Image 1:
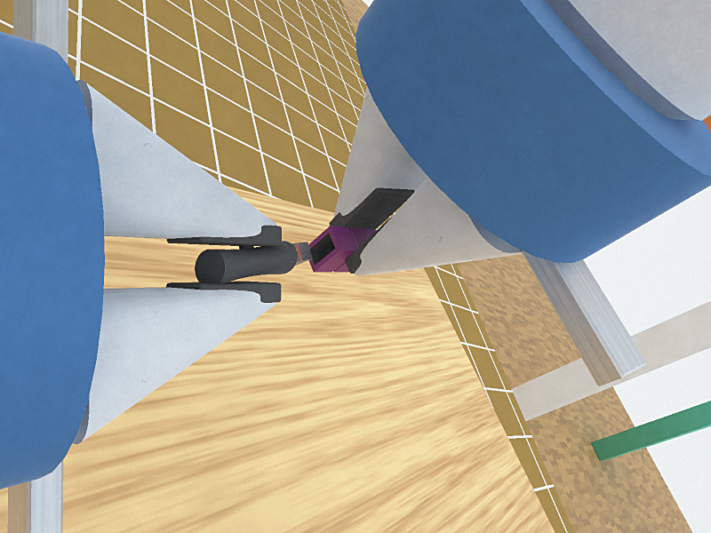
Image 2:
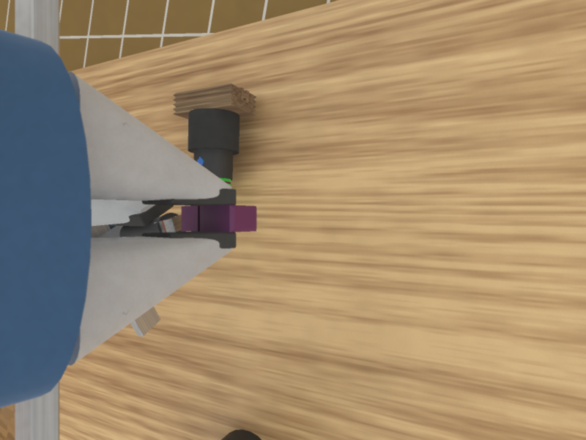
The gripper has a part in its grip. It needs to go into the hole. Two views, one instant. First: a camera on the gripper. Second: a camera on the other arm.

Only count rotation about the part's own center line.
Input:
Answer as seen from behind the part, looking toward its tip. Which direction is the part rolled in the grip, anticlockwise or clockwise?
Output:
anticlockwise

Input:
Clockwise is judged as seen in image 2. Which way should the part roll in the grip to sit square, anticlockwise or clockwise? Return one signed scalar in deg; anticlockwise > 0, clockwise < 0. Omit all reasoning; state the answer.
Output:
17

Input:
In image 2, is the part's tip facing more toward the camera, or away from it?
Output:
toward

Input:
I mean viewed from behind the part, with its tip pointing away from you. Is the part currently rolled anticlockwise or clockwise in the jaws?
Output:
anticlockwise
